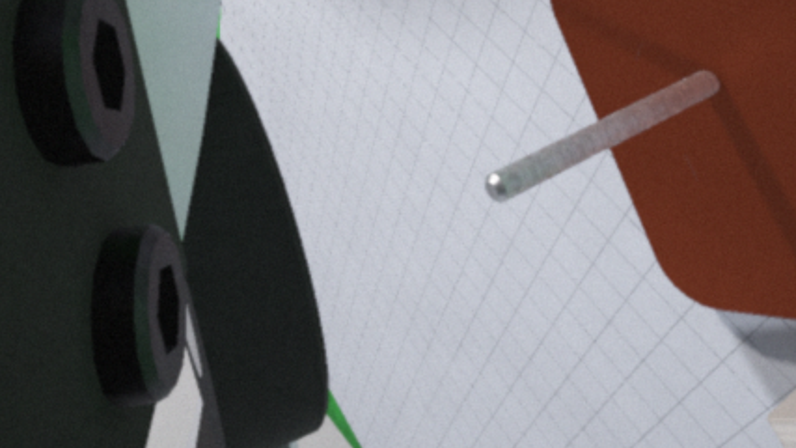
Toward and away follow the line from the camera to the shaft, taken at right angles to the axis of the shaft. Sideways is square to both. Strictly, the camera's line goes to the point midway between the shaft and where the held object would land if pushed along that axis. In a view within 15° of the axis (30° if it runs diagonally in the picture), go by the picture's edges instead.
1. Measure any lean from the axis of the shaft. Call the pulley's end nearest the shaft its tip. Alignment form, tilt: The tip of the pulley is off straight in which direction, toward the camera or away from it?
The tip is off straight by 7° toward the camera.
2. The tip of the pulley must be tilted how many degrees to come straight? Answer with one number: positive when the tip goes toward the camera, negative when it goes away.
-7°
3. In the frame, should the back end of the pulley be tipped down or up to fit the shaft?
down
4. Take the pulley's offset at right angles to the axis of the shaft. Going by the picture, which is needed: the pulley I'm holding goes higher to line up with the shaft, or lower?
lower
